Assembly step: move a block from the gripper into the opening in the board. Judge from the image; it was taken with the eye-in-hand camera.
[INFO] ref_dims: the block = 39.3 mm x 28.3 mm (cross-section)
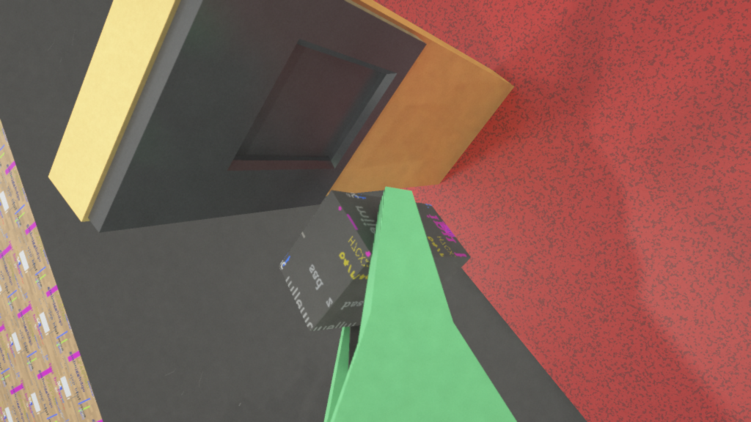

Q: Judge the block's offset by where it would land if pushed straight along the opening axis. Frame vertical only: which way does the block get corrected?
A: Toward the top
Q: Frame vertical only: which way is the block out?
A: Toward the bottom
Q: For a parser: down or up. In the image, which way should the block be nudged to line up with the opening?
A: up
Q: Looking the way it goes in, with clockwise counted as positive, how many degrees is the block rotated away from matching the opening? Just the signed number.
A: -3
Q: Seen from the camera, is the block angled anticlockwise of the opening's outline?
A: Yes
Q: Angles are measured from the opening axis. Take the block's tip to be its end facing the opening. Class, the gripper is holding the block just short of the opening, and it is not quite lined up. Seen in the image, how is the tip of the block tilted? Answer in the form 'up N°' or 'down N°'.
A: up 10°
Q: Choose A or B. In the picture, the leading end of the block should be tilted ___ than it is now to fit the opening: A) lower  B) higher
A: A
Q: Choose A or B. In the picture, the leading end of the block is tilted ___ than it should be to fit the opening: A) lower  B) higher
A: B
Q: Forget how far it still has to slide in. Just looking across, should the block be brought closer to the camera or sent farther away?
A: closer
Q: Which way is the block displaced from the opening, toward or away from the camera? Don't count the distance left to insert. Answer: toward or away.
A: away
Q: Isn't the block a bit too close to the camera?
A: No
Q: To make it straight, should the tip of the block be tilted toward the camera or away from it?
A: The tip should be tilted 15° toward the camera.
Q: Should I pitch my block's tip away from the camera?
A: No.
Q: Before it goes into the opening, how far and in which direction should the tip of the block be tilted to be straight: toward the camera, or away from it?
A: 15° toward the camera
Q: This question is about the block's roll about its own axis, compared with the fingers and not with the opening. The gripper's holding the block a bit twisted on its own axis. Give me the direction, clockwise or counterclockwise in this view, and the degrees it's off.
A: Clockwise, 23°
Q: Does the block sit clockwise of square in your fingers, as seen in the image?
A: Yes
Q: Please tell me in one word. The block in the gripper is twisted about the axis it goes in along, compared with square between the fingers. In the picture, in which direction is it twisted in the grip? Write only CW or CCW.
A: CW
